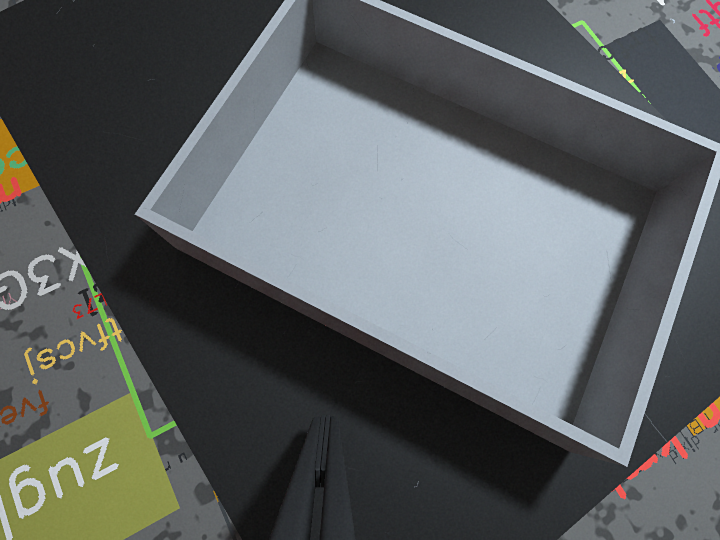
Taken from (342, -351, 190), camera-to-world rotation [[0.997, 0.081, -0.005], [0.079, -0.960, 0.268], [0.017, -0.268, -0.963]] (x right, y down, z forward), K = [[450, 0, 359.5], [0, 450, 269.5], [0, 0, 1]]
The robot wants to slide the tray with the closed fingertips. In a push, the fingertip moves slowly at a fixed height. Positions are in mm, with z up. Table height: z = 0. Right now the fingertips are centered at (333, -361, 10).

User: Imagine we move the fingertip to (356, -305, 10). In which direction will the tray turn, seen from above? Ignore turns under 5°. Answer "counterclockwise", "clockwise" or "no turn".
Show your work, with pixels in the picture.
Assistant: The push goes from (325, 422) to (393, 284).
In the picture, it goes mostly up.
The center of mass is at (430, 208).
The push's line passes through the center of mass.
Pushing up, through the center of mass, slides it with almost no turn.
Answer: no turn
